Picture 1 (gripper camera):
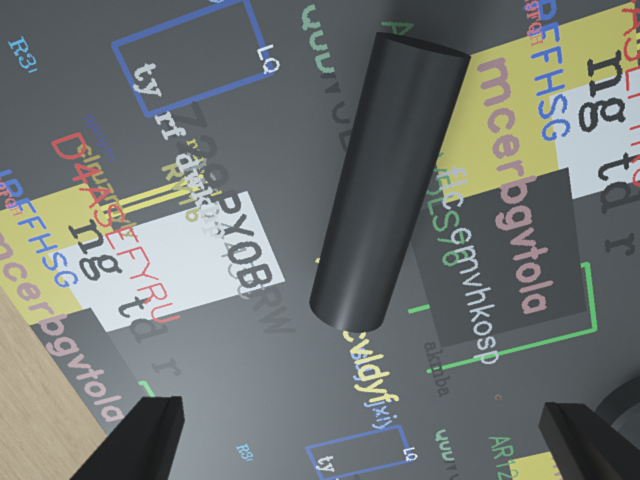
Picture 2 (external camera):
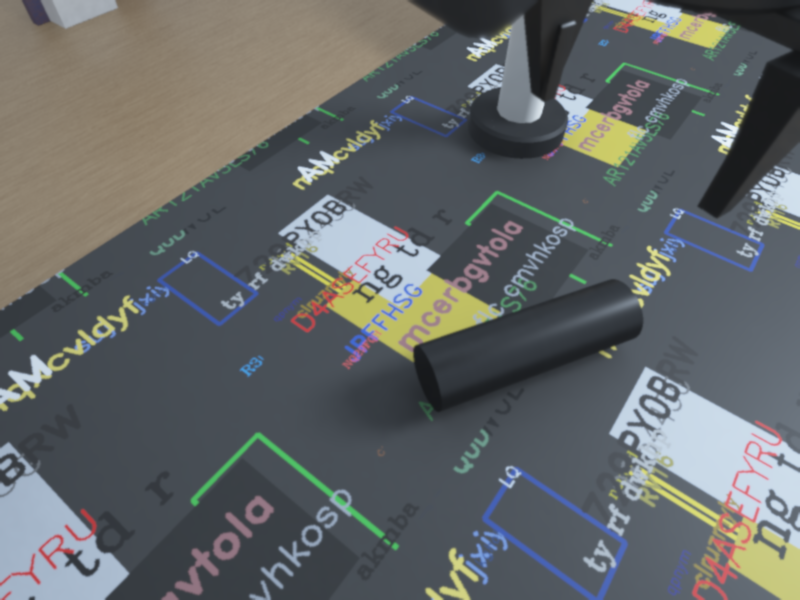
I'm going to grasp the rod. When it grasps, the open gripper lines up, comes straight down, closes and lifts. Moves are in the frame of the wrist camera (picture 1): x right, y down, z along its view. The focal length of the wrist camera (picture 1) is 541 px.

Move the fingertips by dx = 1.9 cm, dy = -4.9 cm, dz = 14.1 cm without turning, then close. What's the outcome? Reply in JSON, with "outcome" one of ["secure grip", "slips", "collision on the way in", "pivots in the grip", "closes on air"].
{"outcome": "slips"}

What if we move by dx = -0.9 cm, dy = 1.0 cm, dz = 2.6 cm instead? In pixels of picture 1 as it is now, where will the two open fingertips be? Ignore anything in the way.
(174, 415) and (459, 420)

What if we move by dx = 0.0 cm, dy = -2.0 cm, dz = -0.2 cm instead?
(181, 305) and (544, 311)
